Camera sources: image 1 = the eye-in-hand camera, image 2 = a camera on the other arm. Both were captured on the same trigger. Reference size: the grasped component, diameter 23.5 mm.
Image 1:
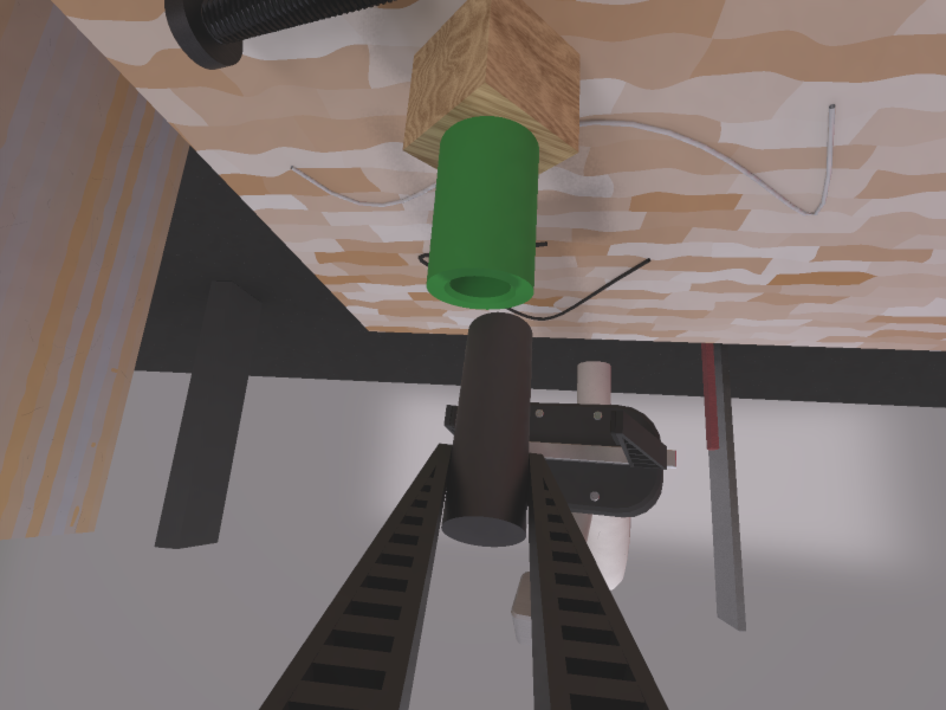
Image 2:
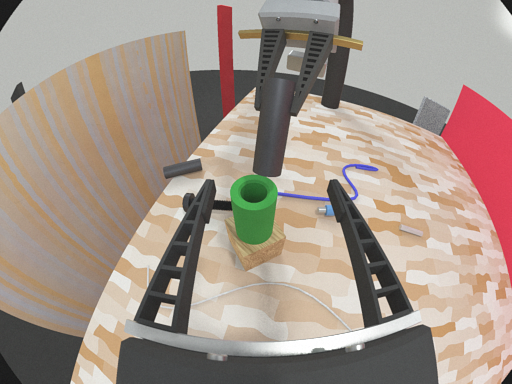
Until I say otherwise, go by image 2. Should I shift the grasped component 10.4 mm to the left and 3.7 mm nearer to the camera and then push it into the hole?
Not yet. Swing the grasped component's tail end 5.8 deg to the left and 22.8 deg nearer to the camera, pivoting on its tip. Then make that move, and slide it straight in.
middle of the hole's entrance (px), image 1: (479, 290)
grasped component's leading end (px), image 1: (500, 334)
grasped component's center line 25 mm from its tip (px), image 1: (495, 390)
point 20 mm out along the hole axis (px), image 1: (476, 340)
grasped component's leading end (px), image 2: (267, 172)
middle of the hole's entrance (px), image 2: (254, 191)
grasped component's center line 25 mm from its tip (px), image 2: (271, 141)
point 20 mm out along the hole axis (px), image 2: (254, 174)
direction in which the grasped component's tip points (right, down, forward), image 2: [-0.13, 0.89, 0.43]
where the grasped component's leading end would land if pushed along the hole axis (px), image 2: (266, 188)
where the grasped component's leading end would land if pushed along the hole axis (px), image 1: (502, 285)
